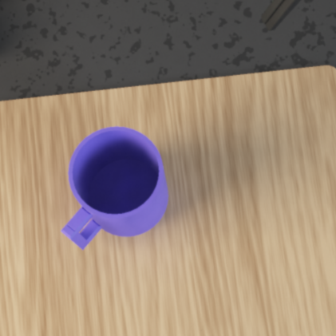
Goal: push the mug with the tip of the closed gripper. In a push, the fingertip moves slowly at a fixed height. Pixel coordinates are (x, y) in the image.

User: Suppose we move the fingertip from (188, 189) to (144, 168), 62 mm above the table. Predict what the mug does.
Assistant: It slides, and turns counterclockwise by about 20° (seen from above).

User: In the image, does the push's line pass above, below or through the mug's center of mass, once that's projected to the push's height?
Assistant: Above it

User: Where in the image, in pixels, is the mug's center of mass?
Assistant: (118, 191)

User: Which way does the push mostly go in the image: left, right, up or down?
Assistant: left
